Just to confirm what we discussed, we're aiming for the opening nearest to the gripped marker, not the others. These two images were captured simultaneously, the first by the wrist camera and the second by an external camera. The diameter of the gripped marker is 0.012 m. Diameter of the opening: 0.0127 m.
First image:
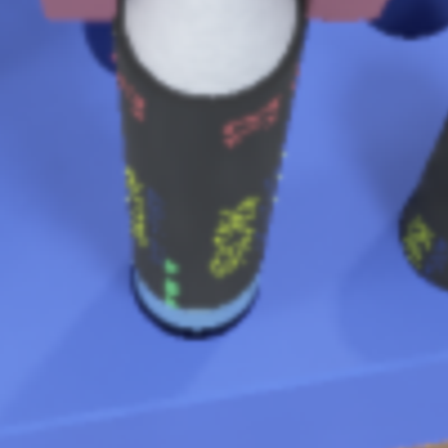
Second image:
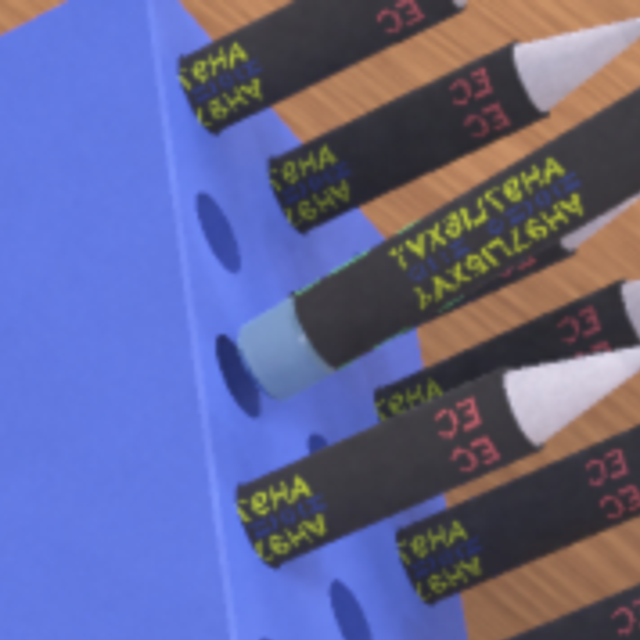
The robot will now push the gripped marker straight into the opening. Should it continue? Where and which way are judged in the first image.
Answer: Not yet. Swing the gripped marker's back end 6° farther from the camera, pivoting on its leading end. Then guide it straight in.
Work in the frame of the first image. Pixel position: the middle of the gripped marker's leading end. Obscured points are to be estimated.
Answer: (197, 267)
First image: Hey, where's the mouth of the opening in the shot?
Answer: (195, 277)
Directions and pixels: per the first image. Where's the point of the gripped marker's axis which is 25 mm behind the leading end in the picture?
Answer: (200, 209)
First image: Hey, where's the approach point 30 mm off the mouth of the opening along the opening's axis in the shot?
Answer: (212, 175)
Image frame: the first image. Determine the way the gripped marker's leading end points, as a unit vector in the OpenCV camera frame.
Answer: [0.06, 0.10, 0.99]
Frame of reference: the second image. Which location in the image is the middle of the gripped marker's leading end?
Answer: (258, 366)
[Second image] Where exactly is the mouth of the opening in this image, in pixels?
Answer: (238, 376)
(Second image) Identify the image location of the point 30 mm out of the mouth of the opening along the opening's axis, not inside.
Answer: (435, 284)
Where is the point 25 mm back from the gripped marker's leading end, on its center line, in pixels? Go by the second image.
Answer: (413, 274)
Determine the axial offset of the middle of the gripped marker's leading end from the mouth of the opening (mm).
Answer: 3
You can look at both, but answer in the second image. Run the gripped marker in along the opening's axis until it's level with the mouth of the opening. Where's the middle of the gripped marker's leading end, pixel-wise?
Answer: (238, 376)
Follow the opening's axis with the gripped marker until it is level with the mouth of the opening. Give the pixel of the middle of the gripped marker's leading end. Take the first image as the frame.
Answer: (195, 277)
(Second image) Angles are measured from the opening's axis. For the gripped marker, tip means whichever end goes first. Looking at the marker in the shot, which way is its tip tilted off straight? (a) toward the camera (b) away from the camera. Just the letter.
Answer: b
